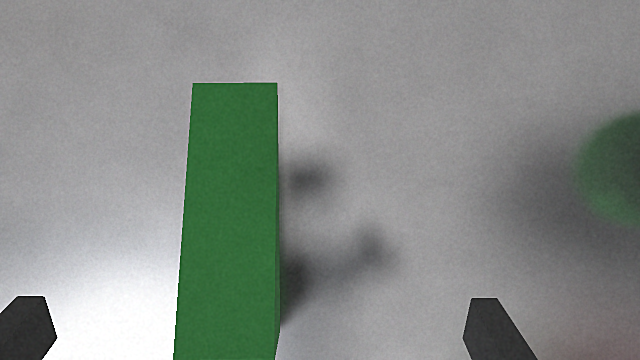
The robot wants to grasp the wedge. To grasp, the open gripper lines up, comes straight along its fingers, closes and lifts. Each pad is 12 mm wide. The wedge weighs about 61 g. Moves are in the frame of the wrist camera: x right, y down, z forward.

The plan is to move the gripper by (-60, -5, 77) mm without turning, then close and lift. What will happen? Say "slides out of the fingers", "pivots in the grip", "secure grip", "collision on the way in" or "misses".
collision on the way in

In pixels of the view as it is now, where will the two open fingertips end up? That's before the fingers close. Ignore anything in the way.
(22, 243) and (254, 245)

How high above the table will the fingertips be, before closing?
9 mm
